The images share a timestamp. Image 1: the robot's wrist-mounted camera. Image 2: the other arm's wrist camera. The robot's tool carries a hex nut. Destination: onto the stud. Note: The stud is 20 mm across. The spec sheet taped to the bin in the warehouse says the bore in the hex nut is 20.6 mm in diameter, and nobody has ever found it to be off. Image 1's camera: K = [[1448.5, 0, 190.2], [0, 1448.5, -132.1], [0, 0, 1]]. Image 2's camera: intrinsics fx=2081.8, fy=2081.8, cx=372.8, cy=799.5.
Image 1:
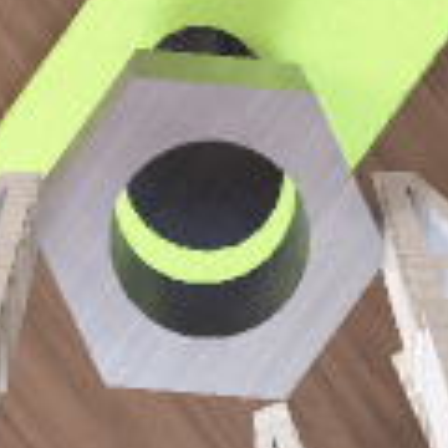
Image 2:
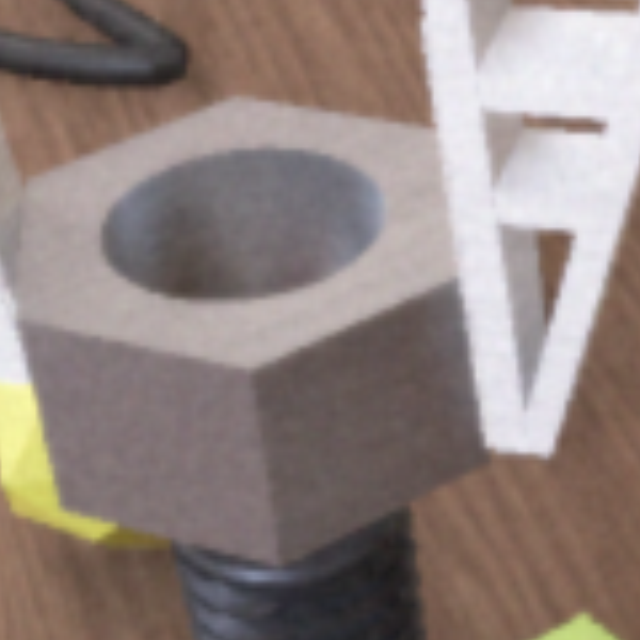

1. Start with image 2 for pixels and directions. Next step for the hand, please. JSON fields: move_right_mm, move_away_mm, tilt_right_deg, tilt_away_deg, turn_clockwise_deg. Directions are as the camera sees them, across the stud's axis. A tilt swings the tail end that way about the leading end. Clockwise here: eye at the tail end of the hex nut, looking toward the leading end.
{"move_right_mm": 0.1, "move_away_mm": 0.2, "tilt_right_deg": -1, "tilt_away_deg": 1, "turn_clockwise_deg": 0}
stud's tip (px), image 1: (204, 173)
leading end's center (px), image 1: (204, 194)
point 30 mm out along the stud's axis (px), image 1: (206, 251)
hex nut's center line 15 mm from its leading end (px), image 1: (209, 233)
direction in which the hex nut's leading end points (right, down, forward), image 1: [-0.02, -0.05, 1.00]
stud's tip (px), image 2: (286, 498)
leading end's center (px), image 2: (271, 417)
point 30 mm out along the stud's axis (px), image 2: (228, 156)
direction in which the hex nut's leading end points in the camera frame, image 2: [0.08, 0.69, 0.72]
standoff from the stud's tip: 8.1 mm
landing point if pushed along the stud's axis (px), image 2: (285, 500)
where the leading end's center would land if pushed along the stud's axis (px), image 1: (204, 175)
